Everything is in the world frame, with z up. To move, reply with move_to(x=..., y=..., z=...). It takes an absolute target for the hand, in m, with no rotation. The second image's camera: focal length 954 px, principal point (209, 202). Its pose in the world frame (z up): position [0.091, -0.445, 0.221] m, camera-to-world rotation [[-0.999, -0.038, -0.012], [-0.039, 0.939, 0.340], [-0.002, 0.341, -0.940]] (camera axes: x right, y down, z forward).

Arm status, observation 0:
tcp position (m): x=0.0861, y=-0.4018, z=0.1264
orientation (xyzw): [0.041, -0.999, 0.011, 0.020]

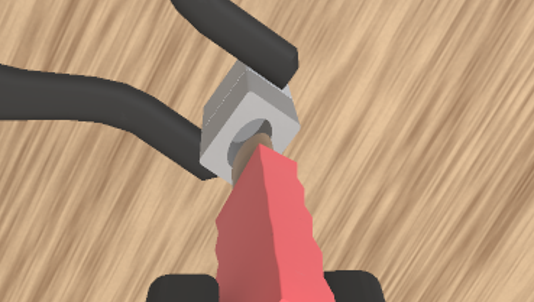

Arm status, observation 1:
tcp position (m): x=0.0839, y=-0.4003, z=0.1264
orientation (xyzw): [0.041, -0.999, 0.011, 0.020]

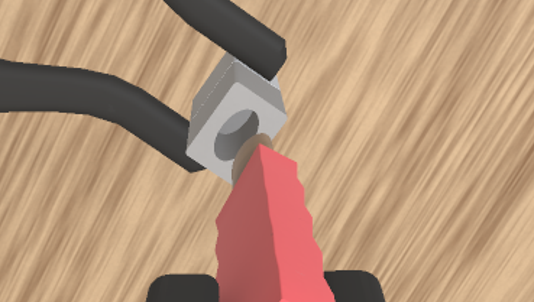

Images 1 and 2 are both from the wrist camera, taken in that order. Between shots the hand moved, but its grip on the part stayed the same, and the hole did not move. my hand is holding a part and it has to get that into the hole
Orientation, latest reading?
[0.041, -0.999, 0.011, 0.020]

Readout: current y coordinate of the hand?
-0.4003 m

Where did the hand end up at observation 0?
x=0.0861, y=-0.4018, z=0.1264

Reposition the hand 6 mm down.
move_to(x=0.0839, y=-0.4003, z=0.1204)
